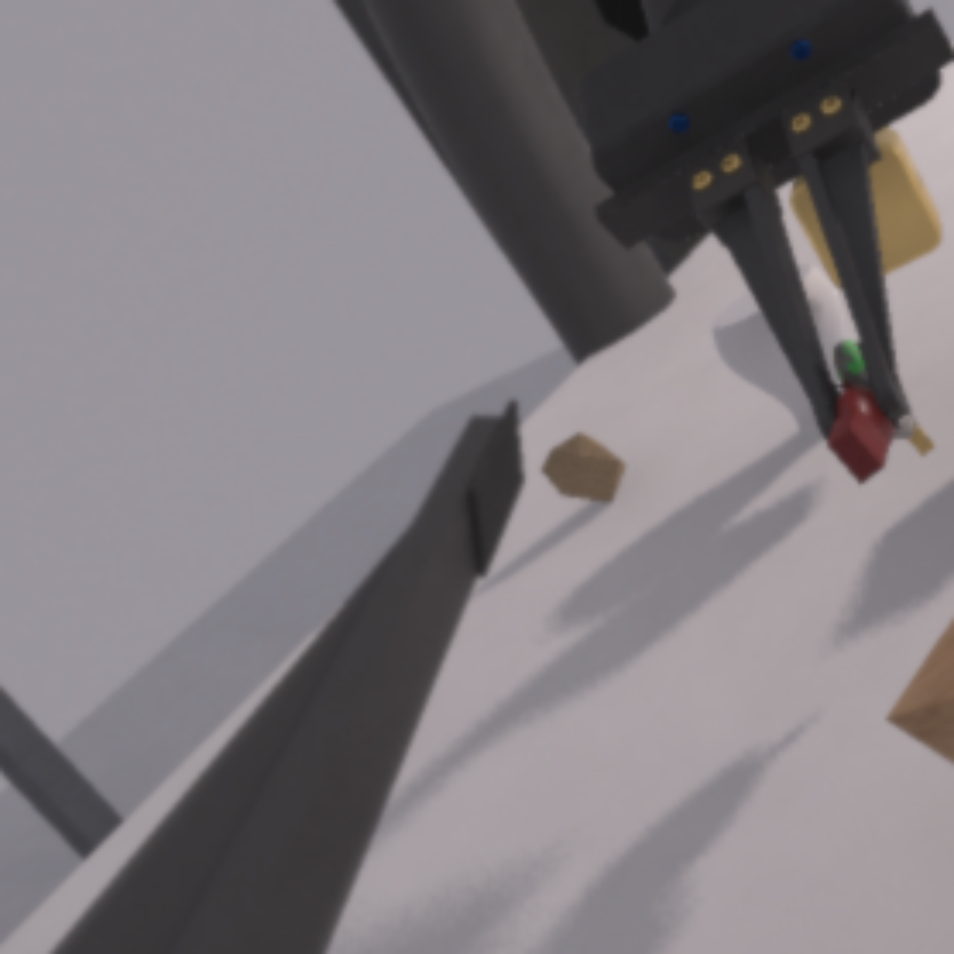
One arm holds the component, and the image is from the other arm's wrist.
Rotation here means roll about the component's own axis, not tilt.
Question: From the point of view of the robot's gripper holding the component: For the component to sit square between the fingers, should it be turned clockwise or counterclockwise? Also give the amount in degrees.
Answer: counterclockwise, 11 deg
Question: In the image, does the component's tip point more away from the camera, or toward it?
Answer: toward
